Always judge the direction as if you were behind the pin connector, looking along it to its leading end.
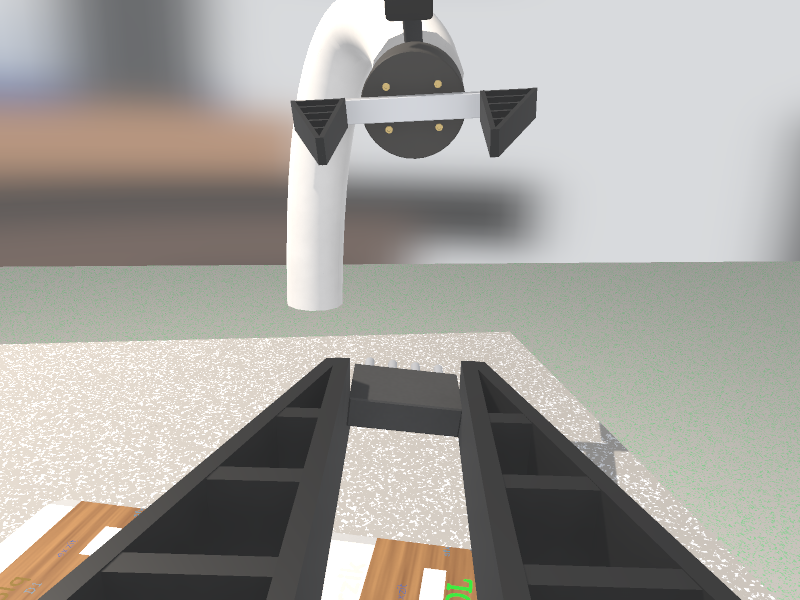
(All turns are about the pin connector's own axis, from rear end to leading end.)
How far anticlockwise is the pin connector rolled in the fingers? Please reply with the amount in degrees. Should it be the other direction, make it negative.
-6
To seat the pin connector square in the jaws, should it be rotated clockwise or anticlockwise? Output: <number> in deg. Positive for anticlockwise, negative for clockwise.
6
